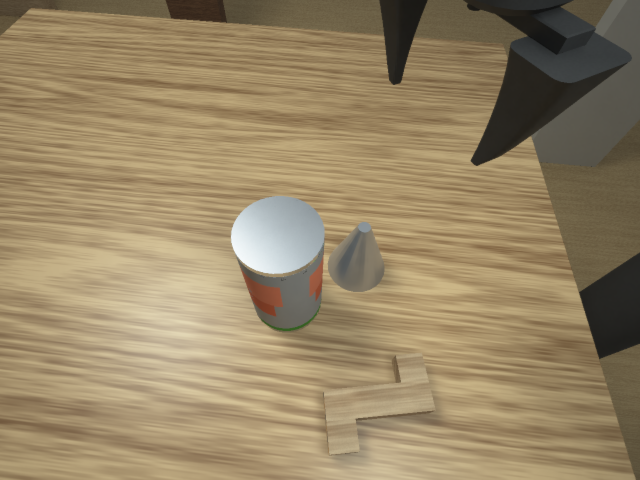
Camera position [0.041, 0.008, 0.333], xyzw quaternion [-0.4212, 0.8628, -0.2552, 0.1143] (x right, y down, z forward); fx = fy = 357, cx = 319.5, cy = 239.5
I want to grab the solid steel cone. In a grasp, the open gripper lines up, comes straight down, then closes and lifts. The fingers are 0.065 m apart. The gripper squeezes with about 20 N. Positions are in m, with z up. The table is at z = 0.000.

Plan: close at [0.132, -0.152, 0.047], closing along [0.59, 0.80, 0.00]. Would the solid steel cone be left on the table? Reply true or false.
true
